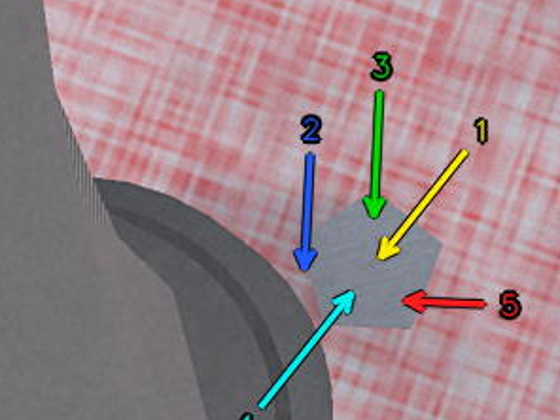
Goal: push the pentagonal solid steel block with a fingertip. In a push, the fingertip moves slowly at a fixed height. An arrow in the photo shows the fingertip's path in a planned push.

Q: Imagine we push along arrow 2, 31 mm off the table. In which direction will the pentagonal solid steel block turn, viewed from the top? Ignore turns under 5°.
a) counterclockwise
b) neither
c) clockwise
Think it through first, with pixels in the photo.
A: The push goes from [310, 155] to [304, 267].
In the photo, it goes mostly down.
The center of mass is at [371, 268].
The push's line passes left of the center of mass.
Pushing down, left of the center of mass, turns it counterclockwise.
Answer: a
